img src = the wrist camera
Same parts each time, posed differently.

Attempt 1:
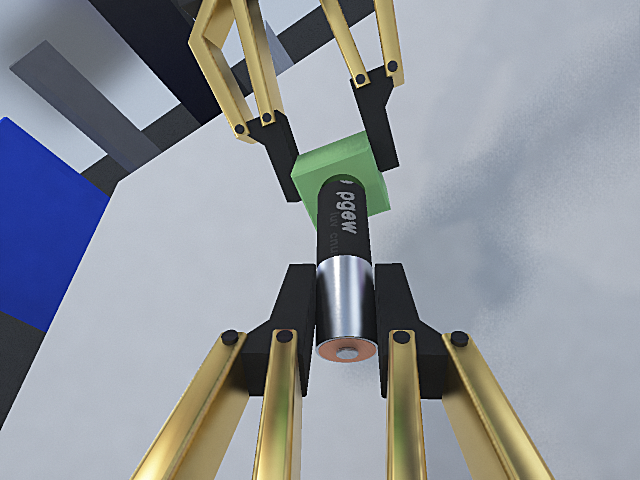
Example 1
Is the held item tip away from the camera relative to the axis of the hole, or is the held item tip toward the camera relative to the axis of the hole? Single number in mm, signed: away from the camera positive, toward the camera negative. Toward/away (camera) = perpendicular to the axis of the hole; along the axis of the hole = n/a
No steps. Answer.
-3.3

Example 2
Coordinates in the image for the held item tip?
(341, 197)

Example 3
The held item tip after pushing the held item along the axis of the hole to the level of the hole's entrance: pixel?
(342, 189)

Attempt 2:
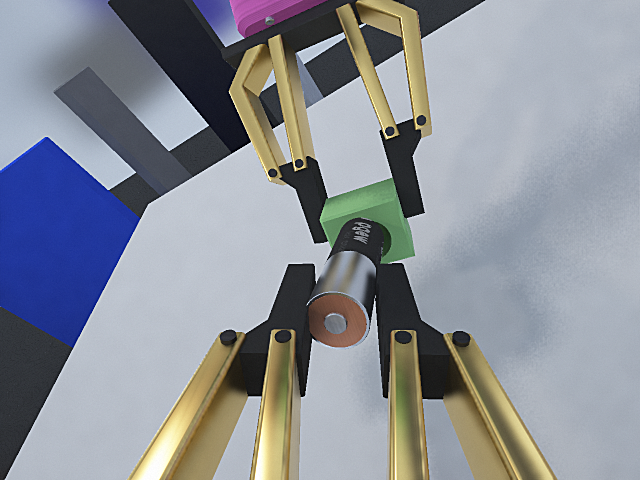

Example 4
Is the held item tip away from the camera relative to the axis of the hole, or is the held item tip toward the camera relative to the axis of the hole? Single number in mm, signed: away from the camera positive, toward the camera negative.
-2.5

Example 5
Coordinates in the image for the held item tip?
(361, 238)

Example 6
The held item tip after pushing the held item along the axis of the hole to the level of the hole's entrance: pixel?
(361, 236)

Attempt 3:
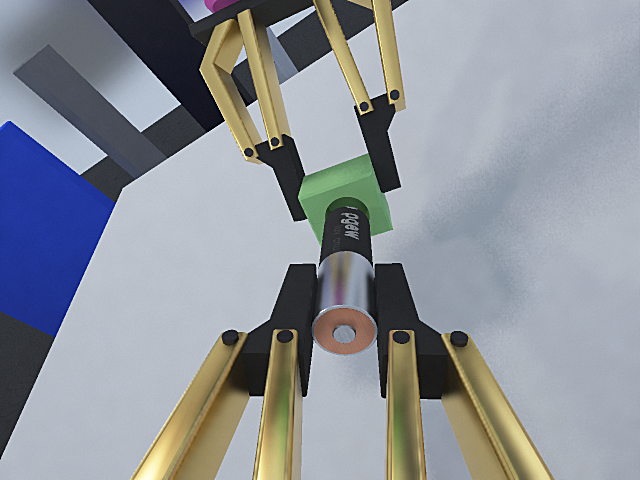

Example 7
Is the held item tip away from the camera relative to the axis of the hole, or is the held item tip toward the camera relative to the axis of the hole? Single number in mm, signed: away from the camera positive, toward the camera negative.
0.0

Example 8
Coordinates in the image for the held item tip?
(346, 226)

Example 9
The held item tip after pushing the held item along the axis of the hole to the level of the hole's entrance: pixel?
(347, 217)

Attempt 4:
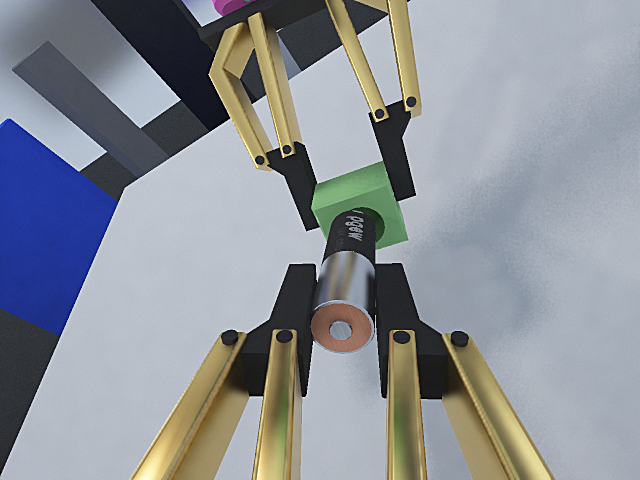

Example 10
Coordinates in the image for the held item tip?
(352, 231)

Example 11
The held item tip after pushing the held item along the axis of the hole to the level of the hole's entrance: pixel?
(352, 227)

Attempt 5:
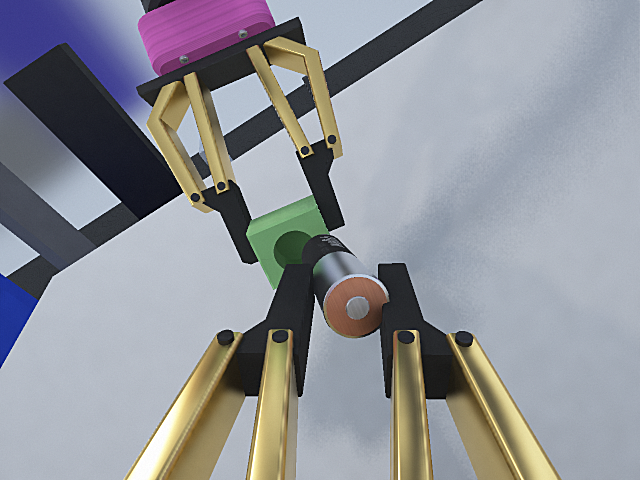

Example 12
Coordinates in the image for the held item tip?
(323, 255)

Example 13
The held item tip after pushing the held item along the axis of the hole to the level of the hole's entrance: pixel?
(322, 249)

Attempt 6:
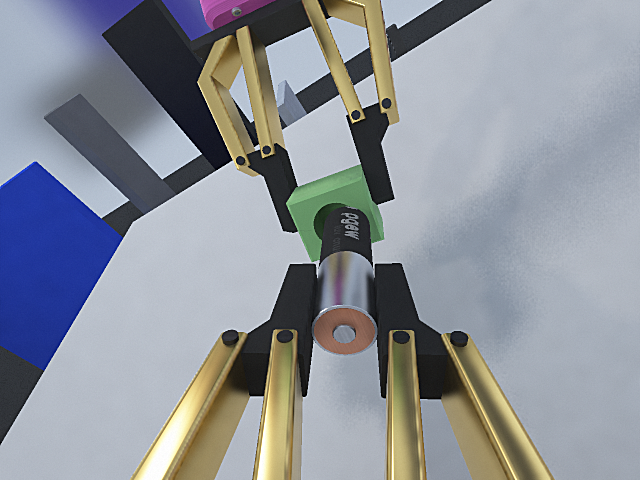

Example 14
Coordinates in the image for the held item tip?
(346, 226)

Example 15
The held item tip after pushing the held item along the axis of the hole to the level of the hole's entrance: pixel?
(347, 225)

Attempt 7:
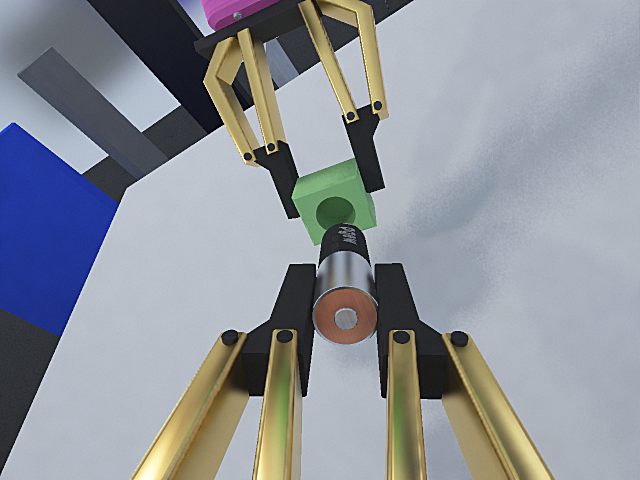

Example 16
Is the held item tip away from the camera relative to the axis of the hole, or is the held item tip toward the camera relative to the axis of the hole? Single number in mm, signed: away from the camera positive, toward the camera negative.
-0.5

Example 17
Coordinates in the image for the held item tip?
(343, 244)

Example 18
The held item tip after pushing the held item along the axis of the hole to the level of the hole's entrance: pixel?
(344, 214)

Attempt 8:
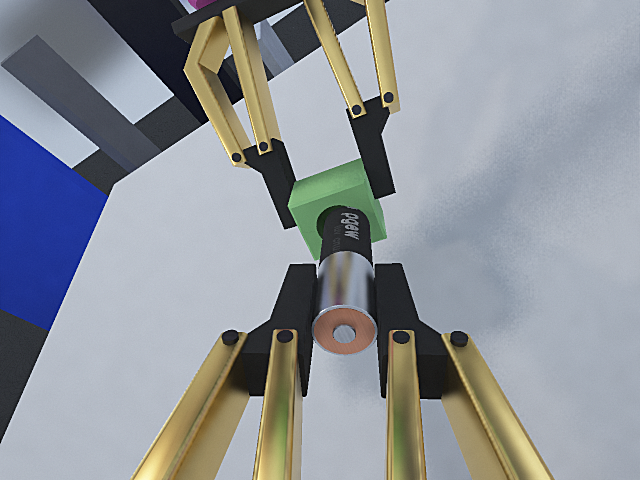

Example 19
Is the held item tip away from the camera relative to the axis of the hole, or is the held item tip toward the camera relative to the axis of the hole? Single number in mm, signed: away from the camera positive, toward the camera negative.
0.1

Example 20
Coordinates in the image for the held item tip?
(346, 226)

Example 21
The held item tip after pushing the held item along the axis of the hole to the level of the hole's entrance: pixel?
(346, 226)
